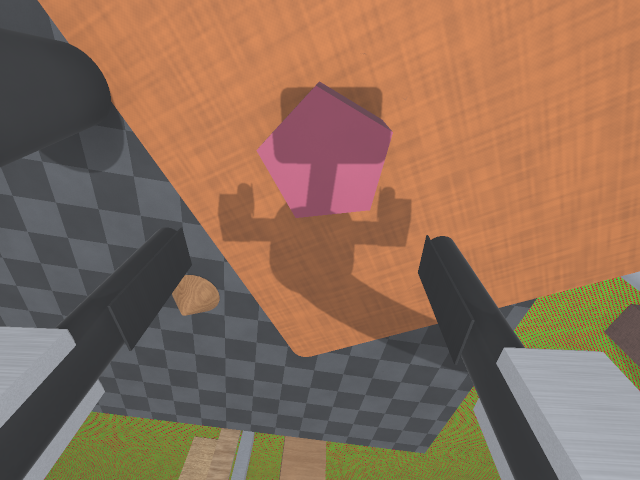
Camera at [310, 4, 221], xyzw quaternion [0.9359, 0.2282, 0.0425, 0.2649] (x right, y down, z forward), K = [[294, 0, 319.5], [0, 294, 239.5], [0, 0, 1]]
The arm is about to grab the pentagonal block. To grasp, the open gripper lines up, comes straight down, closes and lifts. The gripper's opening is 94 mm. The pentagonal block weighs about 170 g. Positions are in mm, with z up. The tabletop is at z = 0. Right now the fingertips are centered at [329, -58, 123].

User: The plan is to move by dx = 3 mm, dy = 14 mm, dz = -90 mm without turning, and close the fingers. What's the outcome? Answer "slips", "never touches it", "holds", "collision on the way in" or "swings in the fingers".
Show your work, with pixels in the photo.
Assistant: Open fingertips: [256, 158] and [403, 162]
Their height above the table: 33 mm
Way in: clear.
The fingers overlap it by 11 mm from their tips.
Width at the pads: 77 mm
Once gripped, the pads press on it about 5° from head-on.
Weight: about 170 g
Center of mass: [326, 154], 3 mm horizontally from the middle of where it's gripped
The pads can hold that.
Answer: holds

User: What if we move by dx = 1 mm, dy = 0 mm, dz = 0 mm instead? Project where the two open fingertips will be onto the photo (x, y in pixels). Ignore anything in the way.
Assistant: [190, 248] and [424, 255]

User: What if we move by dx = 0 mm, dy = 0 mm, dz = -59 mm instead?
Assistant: [231, 192] and [395, 196]

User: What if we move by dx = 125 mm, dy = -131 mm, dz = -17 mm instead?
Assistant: [319, 430] and [445, 436]

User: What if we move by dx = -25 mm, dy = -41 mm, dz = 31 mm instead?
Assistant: [56, 347] and [314, 358]
